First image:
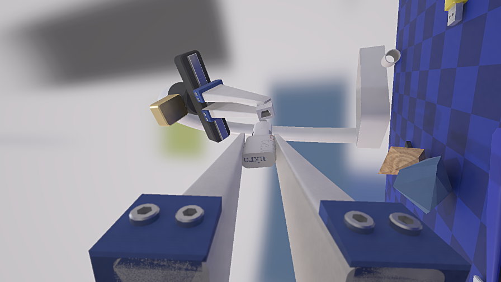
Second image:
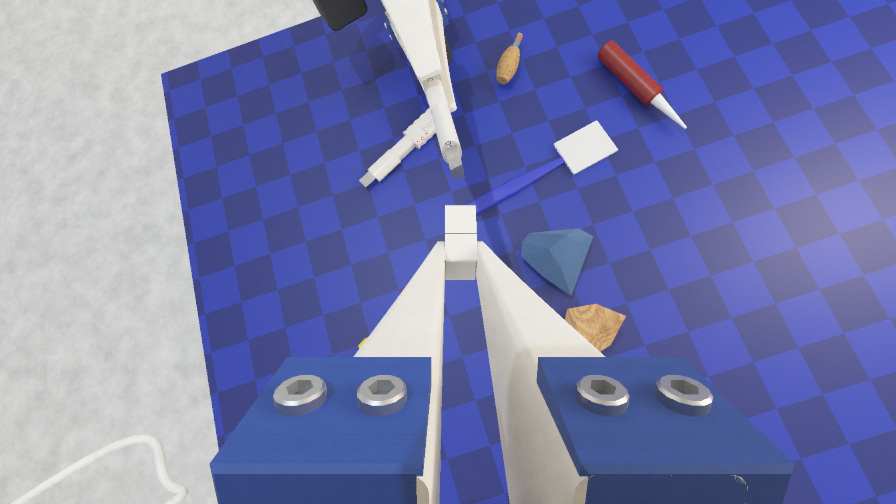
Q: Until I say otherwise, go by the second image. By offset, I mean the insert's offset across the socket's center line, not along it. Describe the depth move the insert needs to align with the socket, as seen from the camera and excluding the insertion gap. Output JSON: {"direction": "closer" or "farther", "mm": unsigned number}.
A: {"direction": "farther", "mm": 2}

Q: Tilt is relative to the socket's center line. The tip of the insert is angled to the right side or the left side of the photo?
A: It is angled to the right side.

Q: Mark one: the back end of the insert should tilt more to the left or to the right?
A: right

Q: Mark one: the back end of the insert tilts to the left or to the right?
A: left

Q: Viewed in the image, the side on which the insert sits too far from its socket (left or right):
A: Left

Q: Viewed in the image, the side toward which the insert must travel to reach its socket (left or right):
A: Right

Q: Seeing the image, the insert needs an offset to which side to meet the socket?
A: The right
